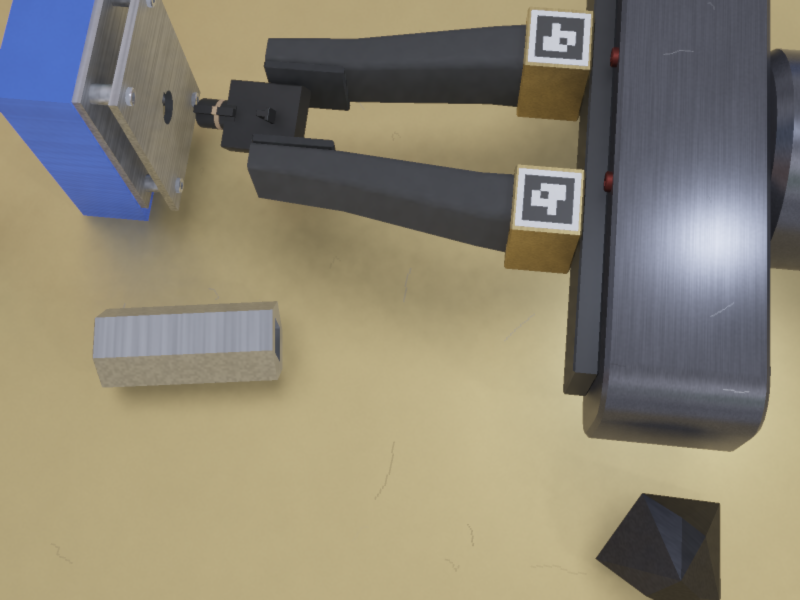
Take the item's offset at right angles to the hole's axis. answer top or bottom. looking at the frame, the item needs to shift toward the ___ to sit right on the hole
top
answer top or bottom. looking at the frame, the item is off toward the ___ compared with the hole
bottom
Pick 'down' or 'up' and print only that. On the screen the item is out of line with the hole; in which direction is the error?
down
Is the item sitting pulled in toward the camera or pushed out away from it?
Pushed out away from the camera, 4 mm.
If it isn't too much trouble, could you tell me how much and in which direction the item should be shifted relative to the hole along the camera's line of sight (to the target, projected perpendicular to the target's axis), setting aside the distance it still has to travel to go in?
4 mm toward the camera
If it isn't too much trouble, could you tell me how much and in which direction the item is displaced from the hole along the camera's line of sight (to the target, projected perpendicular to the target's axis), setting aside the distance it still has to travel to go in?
4 mm away from the camera
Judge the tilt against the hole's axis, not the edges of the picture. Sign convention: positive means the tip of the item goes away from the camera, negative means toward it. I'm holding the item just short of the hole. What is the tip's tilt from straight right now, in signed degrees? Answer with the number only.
14
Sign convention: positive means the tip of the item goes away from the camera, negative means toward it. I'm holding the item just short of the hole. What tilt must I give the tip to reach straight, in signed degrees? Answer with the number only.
-14
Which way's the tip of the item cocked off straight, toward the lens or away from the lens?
Away
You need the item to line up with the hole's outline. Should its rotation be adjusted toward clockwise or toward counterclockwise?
It should be adjusted toward clockwise.
